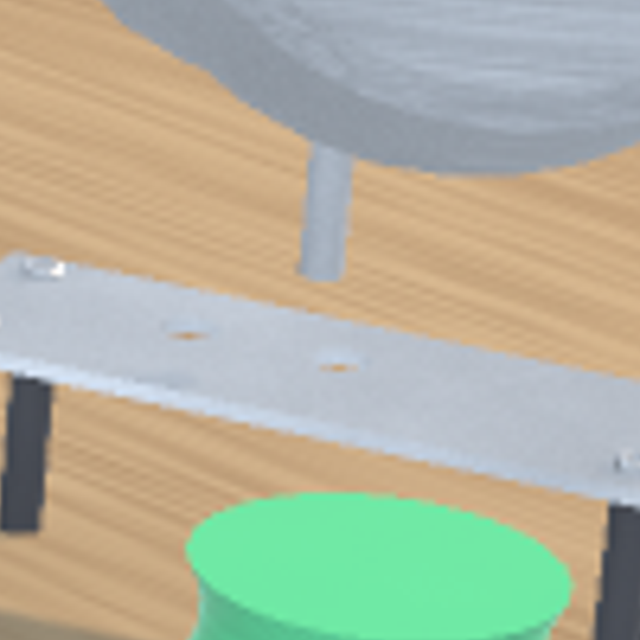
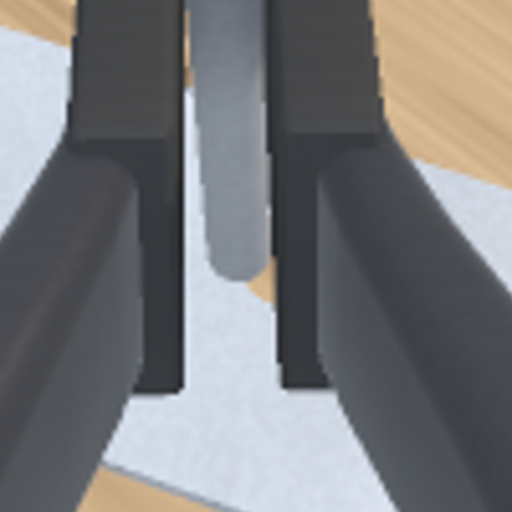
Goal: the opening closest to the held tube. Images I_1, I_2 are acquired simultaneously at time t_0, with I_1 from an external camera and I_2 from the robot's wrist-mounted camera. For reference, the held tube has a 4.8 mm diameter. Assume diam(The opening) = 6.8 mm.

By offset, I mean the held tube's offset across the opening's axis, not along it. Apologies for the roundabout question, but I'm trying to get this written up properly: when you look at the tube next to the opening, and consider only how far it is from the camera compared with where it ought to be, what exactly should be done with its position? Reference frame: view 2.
Move it farther from the camera

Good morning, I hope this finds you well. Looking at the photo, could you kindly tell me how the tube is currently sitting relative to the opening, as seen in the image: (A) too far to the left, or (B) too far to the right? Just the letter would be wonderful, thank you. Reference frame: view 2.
A

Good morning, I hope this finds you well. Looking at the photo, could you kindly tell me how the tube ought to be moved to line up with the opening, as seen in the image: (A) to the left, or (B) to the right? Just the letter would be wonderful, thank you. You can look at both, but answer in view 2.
B
